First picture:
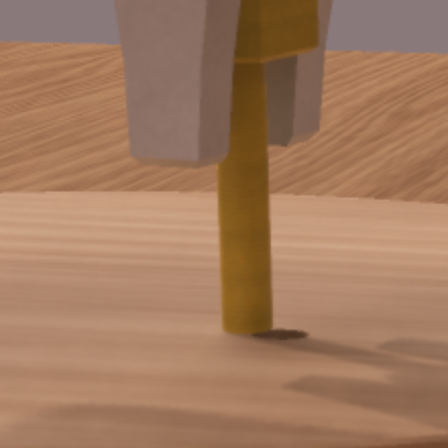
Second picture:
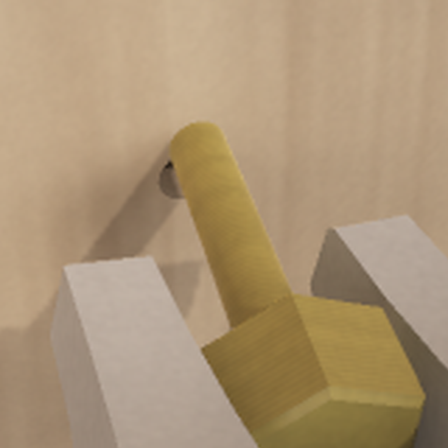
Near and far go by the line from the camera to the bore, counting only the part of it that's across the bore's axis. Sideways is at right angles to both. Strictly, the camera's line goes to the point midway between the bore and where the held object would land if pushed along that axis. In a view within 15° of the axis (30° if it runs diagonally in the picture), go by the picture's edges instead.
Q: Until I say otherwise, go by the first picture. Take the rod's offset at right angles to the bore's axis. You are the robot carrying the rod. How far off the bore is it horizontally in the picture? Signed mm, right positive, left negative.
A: -2.9 mm

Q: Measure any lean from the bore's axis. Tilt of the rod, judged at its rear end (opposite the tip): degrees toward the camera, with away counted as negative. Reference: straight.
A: 5°

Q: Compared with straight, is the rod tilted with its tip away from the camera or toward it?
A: It's tilted with its tip away from the camera.

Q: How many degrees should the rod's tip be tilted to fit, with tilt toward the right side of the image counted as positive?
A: -2°

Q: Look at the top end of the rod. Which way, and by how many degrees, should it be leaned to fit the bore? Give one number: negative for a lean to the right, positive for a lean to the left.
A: -2°

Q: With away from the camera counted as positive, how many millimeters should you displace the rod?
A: -1.3 mm
